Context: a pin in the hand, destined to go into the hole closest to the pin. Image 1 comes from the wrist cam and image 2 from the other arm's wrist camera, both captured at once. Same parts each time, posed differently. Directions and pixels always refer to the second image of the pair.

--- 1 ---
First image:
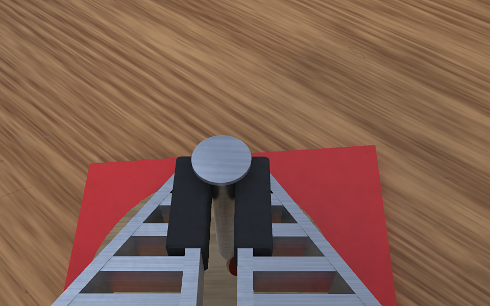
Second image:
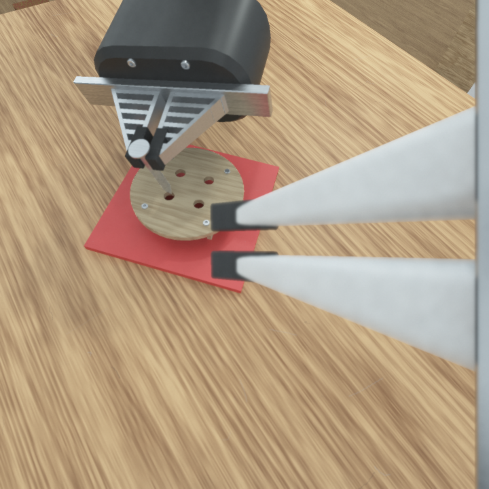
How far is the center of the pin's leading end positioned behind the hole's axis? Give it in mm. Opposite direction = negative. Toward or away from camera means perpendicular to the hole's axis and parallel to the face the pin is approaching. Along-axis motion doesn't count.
-1.3
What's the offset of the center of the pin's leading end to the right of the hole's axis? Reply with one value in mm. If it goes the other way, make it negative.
+2.0
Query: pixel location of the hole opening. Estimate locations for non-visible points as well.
(169,196)
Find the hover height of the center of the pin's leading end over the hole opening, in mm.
3.7

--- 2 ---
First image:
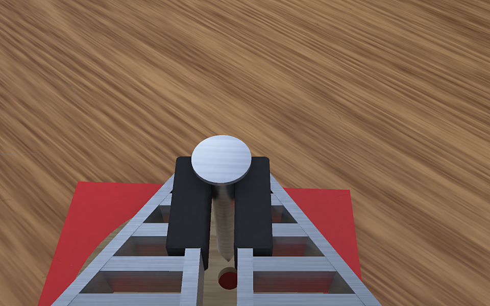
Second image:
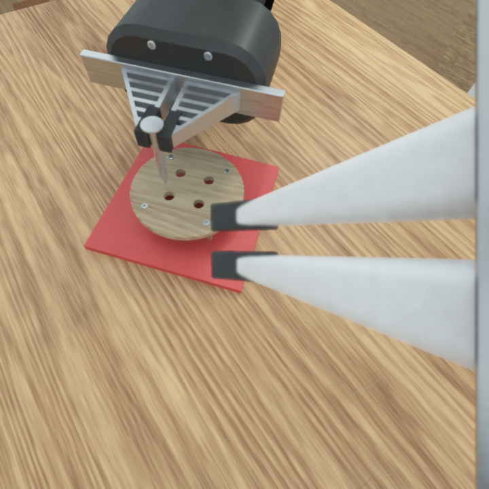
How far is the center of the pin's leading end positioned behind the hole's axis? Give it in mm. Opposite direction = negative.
0.0
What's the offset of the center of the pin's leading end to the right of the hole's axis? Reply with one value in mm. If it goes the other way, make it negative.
0.0
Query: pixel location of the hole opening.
(169,196)
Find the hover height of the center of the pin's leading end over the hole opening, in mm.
13.4

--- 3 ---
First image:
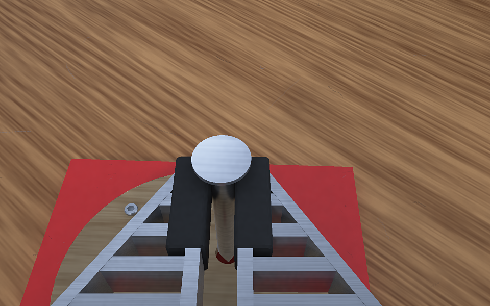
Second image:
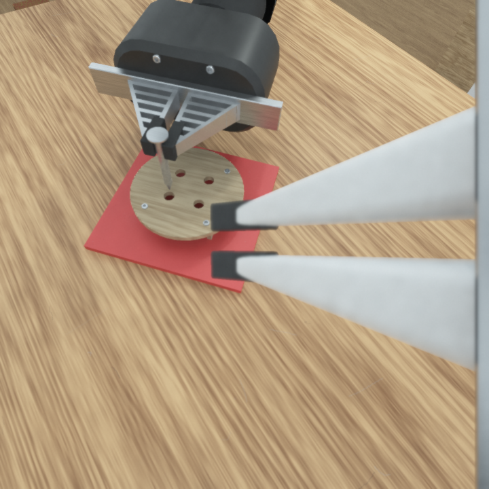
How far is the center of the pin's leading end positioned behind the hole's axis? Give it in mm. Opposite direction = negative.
+3.5
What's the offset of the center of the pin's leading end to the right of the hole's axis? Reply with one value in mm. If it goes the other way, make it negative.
+1.6
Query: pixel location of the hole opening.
(169,196)
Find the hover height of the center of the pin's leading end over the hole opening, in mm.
2.6

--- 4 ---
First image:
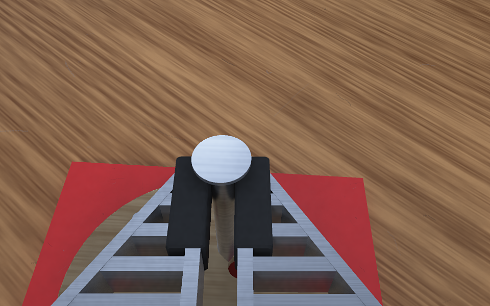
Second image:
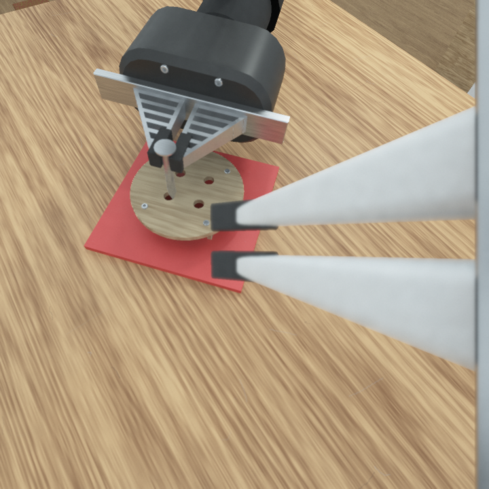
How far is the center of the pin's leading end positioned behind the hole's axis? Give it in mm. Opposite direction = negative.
-3.3
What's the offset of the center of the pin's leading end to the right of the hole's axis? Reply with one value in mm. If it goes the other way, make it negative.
+2.3
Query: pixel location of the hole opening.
(169,196)
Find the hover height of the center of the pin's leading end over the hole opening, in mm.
0.2

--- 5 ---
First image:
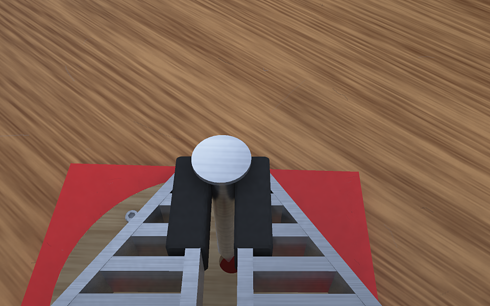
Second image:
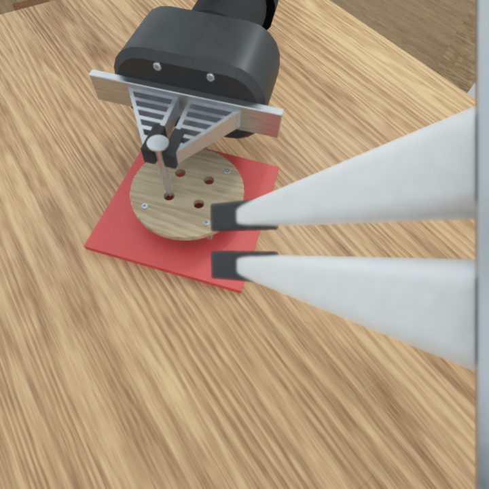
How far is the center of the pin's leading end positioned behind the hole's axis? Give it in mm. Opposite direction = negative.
-0.4
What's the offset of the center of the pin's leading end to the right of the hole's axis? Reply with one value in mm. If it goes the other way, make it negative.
+0.8
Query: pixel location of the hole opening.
(169,196)
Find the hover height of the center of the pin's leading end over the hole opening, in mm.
0.4

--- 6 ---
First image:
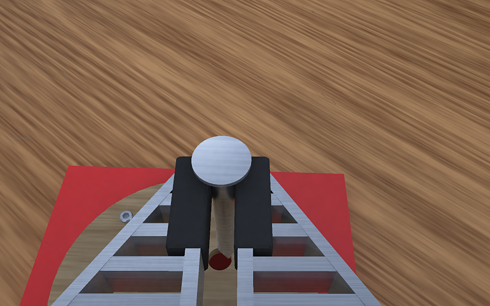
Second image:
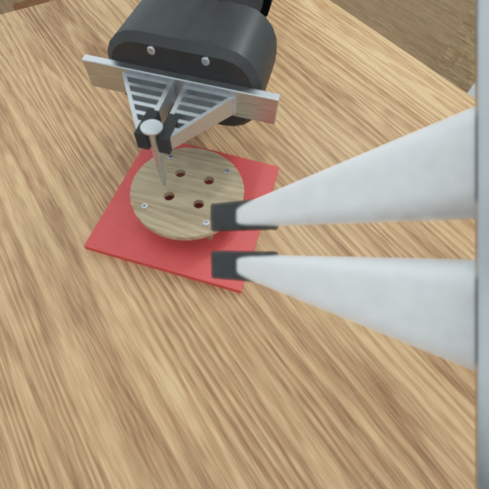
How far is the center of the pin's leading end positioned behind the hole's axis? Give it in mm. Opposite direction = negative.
+3.9
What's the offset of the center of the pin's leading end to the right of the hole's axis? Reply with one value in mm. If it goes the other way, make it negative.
-1.1
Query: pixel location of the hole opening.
(169,196)
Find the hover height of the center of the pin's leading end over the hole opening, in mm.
7.3
